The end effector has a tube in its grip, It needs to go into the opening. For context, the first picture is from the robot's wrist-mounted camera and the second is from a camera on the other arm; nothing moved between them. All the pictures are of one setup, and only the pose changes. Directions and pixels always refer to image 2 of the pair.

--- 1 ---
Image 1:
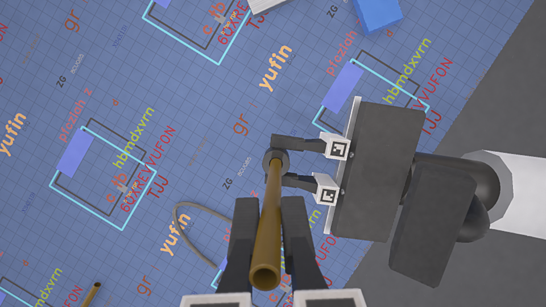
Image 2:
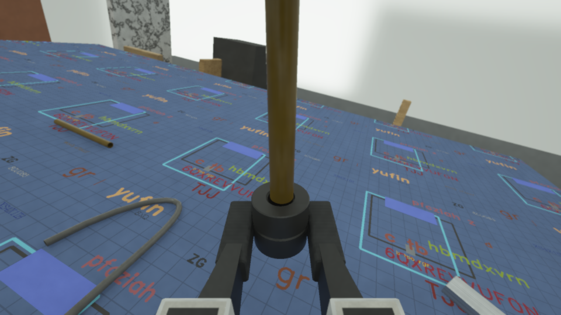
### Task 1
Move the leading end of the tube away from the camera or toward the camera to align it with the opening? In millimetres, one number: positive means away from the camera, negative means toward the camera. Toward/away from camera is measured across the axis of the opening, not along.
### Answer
0
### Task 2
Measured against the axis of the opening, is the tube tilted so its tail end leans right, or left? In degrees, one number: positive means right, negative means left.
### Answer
0

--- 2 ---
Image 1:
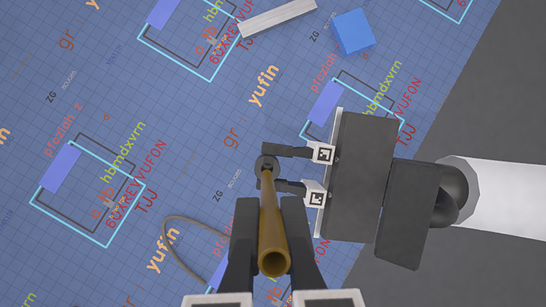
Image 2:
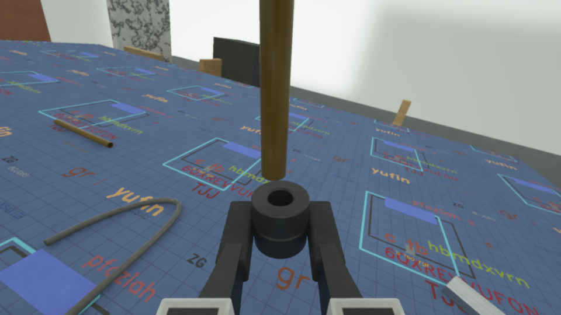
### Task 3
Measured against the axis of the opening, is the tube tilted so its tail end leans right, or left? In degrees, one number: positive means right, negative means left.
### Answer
2

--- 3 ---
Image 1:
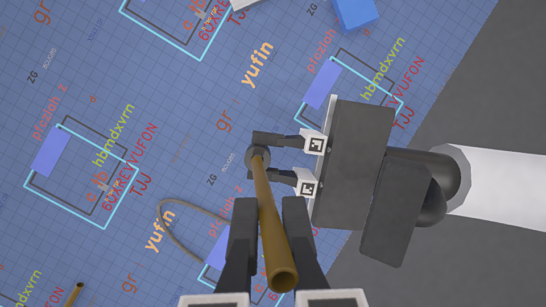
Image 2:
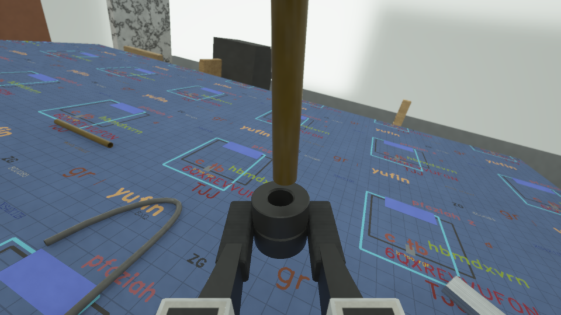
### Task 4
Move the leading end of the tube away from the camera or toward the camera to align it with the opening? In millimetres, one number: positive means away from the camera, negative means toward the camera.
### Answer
0
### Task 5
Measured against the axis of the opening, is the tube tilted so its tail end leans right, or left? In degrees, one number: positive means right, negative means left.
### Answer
1
